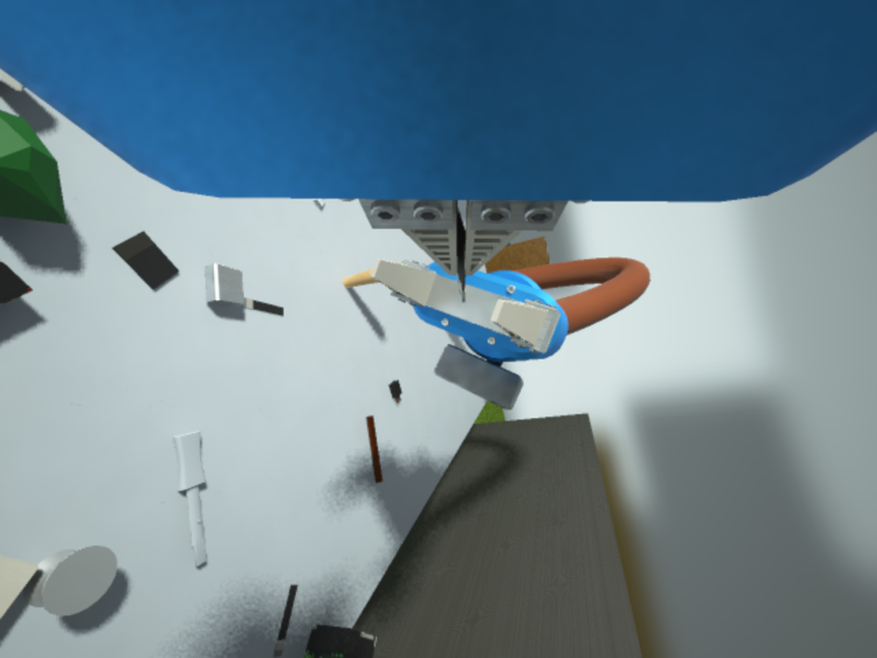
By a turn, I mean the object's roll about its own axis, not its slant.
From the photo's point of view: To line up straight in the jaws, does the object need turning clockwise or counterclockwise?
clockwise
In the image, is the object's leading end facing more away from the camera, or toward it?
away
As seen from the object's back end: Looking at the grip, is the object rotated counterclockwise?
yes
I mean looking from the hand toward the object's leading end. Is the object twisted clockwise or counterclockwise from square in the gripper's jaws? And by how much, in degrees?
15° counterclockwise
